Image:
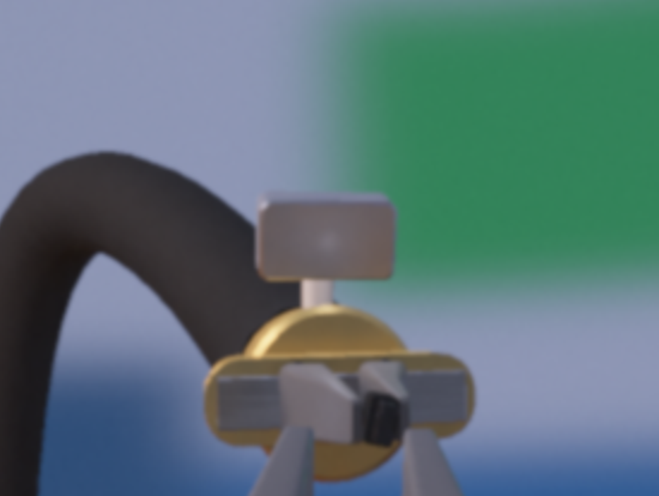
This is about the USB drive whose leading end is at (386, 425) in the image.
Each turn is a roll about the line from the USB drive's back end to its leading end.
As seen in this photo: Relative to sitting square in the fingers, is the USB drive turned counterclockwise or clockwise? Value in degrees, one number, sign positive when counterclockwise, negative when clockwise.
-12
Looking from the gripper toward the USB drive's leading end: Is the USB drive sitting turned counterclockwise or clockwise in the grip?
counterclockwise
